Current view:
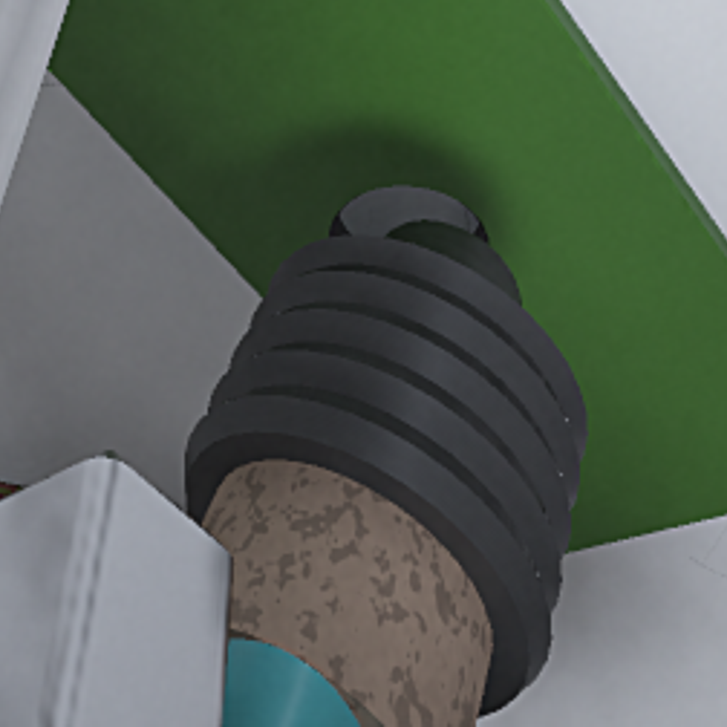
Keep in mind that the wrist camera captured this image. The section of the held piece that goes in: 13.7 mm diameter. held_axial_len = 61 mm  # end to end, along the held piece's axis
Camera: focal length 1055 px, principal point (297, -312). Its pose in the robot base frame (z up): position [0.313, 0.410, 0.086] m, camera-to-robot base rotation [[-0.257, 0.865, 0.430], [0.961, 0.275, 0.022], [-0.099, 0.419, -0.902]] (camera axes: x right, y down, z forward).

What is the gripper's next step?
Tilt the held piece's tail end 18° to the right and 5° further from the camera, pivoting on its tip. Shift the held piece 3.9 mm to the left and 9.5 mm further from the camera. Then push it straight in.

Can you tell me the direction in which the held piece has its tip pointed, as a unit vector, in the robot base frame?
[-0.01, 0.32, -0.95]

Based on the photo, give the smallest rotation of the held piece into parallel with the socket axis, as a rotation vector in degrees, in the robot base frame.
[-18, -1, 0]

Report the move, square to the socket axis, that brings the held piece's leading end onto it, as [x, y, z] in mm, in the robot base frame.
[10.3, -0.7, 0.0]

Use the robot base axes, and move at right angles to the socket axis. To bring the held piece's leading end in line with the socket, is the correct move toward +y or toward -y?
-y
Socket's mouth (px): (408, 243)
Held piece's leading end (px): (449, 278)
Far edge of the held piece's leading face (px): (447, 330)
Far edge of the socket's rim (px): (409, 293)
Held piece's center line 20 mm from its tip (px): (375, 492)
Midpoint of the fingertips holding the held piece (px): (294, 677)
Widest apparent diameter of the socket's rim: 150 px
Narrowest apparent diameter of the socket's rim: 102 px
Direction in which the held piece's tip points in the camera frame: [0.40, -0.32, 0.86]
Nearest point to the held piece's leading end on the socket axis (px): (408, 343)
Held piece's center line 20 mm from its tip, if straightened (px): (457, 527)
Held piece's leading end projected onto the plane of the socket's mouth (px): (445, 179)
